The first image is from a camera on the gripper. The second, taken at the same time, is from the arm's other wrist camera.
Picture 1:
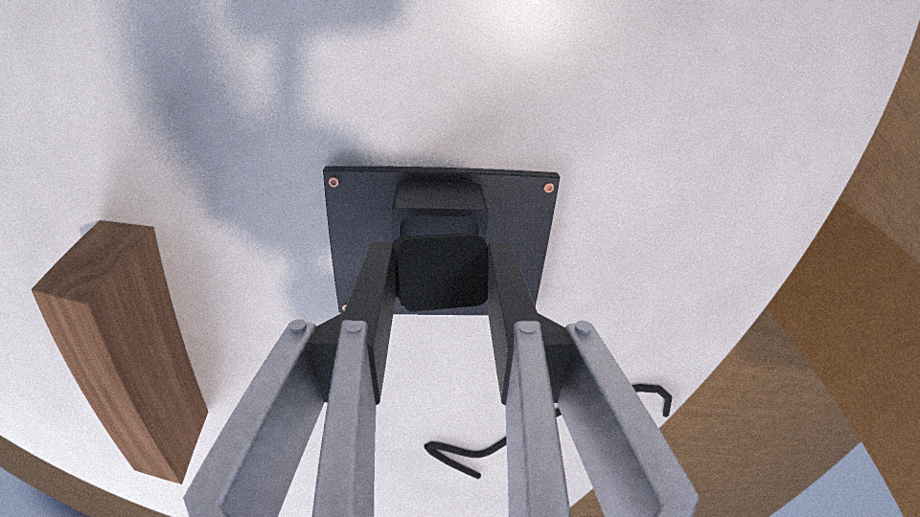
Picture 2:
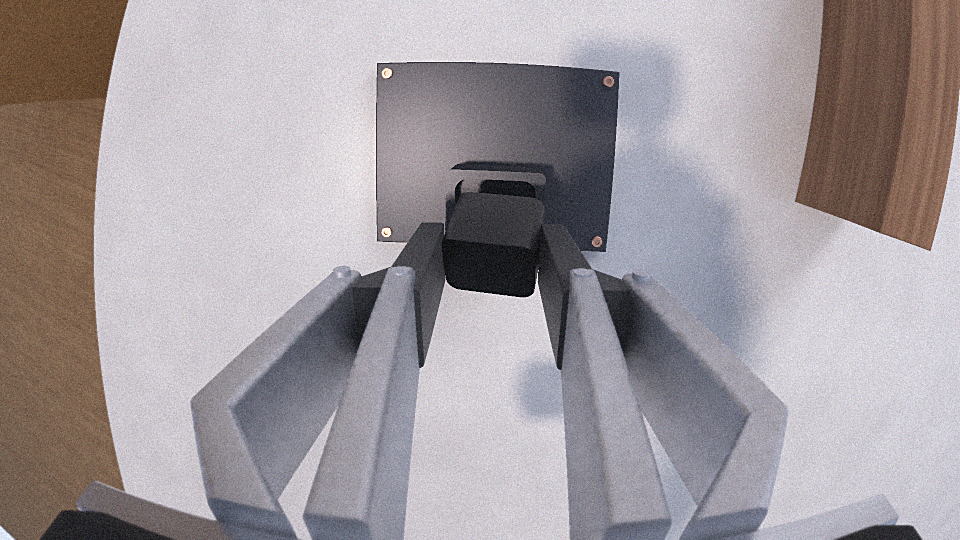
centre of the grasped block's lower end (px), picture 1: [431, 266]
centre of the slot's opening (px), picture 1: [438, 243]
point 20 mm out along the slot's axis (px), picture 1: [439, 269]
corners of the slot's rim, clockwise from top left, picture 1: [400, 215], [479, 217], [474, 269], [400, 268]
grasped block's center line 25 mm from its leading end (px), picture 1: [443, 272]
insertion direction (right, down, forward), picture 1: [-0.05, -0.55, 0.83]
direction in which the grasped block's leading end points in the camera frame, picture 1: [-0.23, -0.06, 0.97]
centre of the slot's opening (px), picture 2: [494, 212]
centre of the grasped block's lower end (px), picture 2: [502, 220]
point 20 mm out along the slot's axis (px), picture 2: [493, 222]
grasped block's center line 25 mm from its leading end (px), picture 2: [488, 267]
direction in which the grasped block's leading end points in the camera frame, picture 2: [0.22, -0.72, 0.66]
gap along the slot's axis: 17.6 mm
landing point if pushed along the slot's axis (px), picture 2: [502, 212]
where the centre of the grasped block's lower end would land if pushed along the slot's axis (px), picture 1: [431, 243]
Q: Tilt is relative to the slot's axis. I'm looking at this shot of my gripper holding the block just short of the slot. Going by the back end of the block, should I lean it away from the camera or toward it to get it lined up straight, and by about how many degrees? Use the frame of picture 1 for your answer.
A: Away from the camera, 30°
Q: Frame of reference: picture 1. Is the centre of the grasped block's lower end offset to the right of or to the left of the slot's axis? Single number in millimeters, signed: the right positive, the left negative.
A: -3.2
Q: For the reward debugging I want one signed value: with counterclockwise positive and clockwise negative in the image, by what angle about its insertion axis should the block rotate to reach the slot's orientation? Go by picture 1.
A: -2°
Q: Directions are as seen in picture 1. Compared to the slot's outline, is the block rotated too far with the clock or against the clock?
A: against
